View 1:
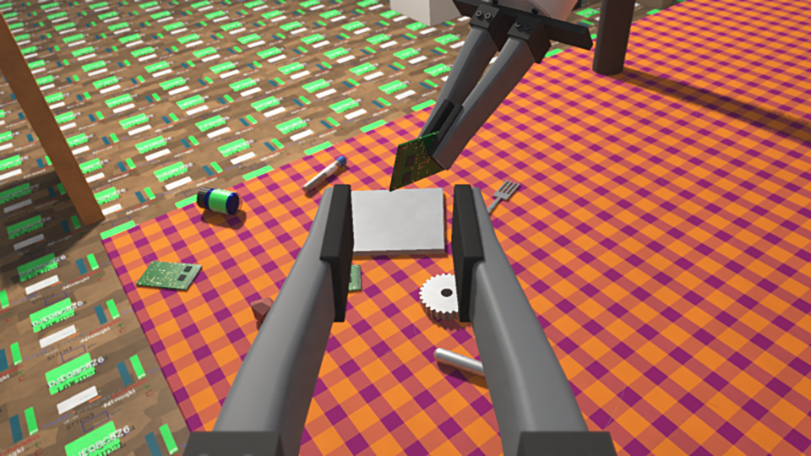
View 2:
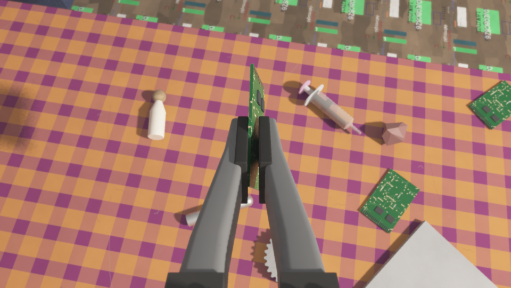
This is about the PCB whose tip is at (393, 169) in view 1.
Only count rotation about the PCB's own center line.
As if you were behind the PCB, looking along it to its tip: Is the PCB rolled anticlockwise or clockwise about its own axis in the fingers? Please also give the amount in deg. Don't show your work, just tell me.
anticlockwise, 10 deg
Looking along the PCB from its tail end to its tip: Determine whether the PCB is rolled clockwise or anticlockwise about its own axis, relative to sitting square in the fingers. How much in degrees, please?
anticlockwise, 10 deg
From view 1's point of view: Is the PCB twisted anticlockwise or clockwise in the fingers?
clockwise
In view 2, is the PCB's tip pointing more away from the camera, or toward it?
away
